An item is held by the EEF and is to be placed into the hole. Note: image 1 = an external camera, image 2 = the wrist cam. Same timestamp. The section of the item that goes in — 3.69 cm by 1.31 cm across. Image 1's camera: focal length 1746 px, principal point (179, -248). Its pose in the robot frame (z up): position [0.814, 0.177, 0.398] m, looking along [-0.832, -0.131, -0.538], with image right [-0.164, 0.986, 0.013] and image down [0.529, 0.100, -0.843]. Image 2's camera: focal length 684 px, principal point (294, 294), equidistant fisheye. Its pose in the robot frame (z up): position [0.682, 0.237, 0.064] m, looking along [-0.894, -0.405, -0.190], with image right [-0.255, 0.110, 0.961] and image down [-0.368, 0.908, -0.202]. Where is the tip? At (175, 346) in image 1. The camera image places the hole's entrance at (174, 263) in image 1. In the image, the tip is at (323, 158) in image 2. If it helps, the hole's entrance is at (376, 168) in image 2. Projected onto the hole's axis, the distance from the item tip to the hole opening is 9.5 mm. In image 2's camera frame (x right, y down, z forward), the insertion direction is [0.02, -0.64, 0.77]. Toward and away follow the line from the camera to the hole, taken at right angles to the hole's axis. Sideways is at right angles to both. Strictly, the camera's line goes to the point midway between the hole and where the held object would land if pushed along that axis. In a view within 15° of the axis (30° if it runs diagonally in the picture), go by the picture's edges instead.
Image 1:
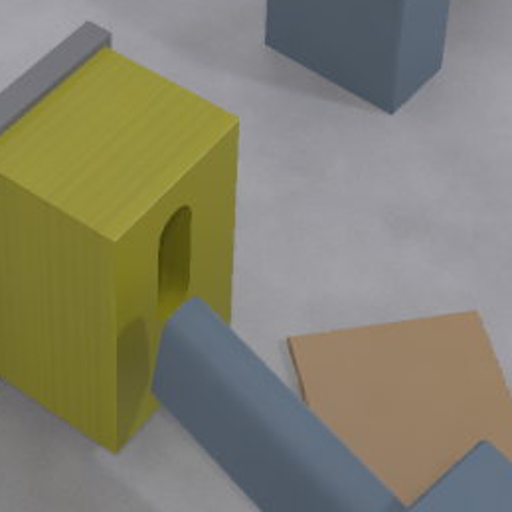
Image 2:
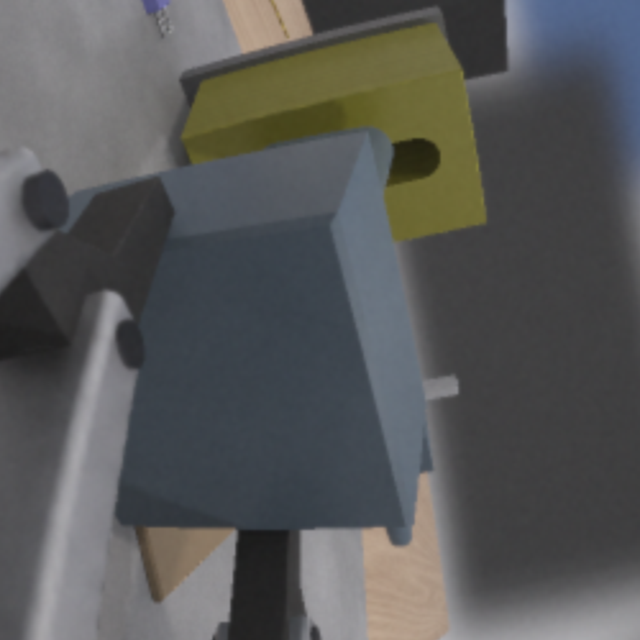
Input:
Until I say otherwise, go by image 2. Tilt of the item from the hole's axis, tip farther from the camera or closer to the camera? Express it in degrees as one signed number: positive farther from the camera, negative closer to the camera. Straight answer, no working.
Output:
9

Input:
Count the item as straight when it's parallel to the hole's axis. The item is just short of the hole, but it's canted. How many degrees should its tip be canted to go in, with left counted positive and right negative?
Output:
+10°

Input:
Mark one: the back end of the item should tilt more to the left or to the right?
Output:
right

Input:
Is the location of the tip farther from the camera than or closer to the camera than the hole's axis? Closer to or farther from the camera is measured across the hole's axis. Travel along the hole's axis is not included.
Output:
Closer

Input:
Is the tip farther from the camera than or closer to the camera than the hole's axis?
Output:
Closer
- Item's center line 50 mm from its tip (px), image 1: (321, 498)
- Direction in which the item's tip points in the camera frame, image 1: [-0.67, -0.52, 0.53]
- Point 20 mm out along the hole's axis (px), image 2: (382, 205)
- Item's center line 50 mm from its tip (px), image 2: (280, 244)
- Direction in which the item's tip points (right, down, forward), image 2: [0.21, -0.52, 0.83]
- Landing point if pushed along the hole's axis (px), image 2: (323, 141)
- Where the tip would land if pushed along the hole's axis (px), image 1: (145, 327)
